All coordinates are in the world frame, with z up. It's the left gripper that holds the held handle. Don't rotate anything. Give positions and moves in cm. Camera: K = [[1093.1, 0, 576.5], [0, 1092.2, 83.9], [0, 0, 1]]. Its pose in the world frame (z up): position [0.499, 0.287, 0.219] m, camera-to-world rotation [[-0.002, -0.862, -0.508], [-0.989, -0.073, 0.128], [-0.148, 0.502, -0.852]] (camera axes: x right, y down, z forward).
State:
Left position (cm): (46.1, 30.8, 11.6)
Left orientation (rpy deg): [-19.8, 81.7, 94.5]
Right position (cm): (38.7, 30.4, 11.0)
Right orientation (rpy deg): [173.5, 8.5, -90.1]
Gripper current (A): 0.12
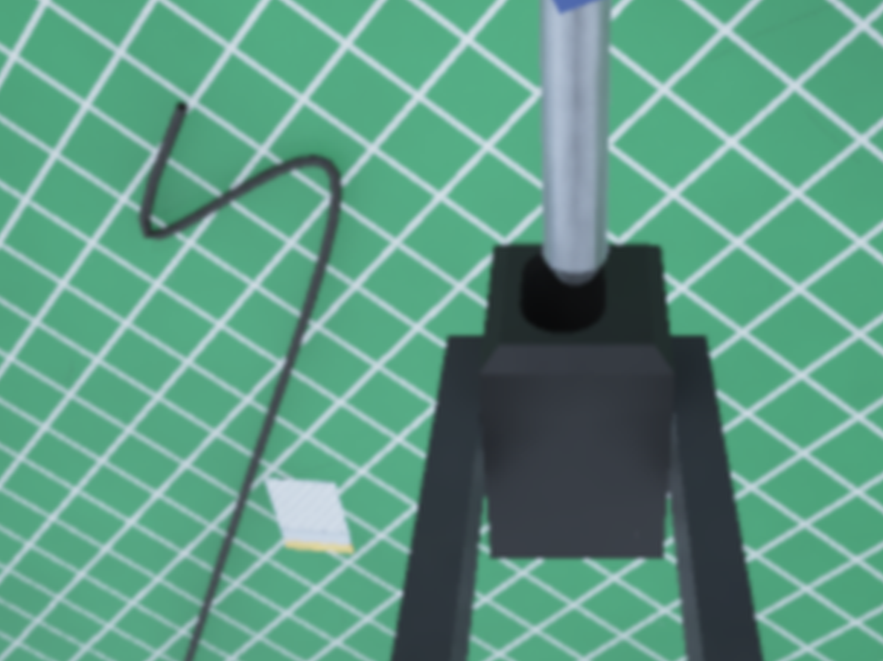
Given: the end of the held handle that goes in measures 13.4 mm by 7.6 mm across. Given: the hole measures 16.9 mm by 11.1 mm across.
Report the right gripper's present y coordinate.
30.4

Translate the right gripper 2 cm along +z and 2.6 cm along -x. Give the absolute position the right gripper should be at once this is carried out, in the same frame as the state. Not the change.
(36.1, 30.4, 13.0)
